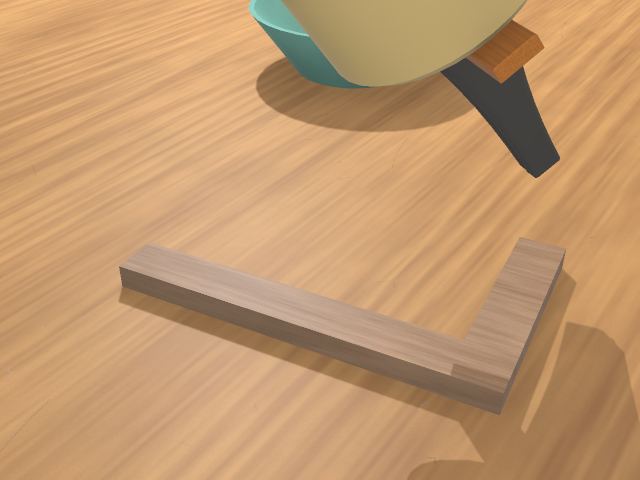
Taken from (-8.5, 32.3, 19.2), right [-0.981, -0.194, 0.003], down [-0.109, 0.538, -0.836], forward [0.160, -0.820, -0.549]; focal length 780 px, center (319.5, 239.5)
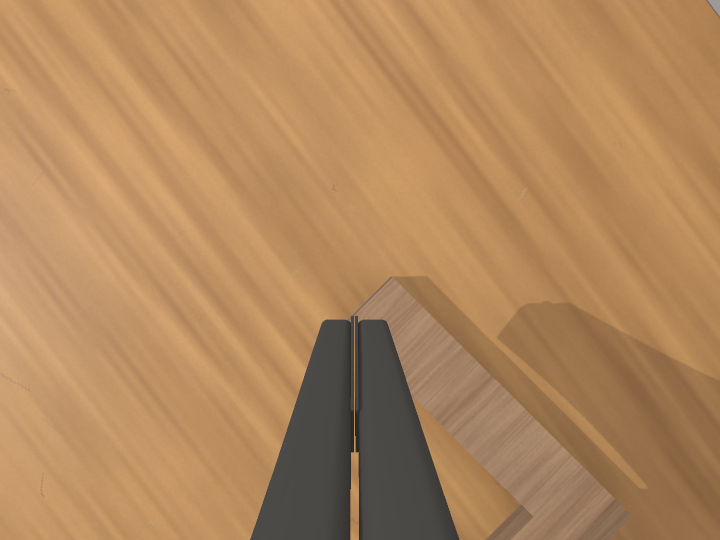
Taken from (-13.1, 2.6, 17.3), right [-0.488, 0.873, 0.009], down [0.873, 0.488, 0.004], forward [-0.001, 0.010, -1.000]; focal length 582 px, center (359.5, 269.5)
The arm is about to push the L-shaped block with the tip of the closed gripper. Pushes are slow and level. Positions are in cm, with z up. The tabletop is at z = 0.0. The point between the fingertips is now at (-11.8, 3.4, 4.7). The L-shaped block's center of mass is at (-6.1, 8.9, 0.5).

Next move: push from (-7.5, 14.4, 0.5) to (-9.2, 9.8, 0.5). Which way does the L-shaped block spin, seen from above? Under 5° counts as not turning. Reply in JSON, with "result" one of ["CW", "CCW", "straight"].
{"result": "CCW"}
